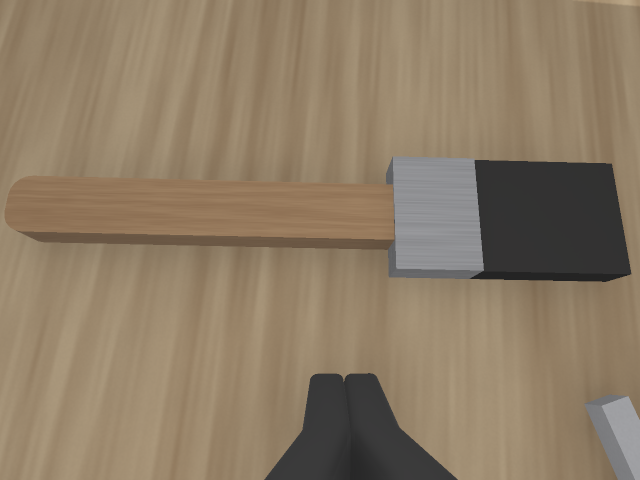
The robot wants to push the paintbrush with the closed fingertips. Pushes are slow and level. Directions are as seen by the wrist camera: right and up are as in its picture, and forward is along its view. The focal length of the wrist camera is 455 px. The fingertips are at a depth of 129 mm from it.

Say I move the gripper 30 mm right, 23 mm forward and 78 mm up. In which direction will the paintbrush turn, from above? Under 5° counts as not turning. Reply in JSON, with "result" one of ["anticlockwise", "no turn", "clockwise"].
{"result": "anticlockwise"}

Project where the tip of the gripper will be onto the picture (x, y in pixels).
(428, 152)
